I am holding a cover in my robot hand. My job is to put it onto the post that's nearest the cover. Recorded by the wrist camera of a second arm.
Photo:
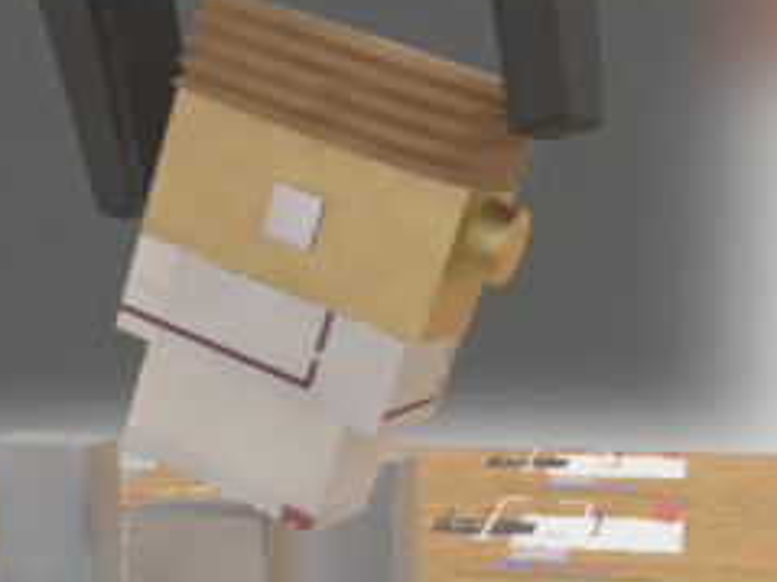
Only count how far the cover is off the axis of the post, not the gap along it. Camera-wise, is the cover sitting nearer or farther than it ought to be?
nearer
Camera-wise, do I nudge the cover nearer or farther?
farther
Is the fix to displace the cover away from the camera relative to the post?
Yes
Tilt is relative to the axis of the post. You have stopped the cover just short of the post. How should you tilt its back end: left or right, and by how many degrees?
Left, 18°
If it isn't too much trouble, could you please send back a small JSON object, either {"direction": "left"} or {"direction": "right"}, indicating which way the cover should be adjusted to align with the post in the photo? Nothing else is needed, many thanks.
{"direction": "left"}
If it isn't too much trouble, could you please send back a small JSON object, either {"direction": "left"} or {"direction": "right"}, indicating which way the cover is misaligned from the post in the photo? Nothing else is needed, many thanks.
{"direction": "right"}
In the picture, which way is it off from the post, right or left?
right
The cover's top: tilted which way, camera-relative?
Toward the camera.
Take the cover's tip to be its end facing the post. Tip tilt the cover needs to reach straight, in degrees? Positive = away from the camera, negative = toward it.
-9°
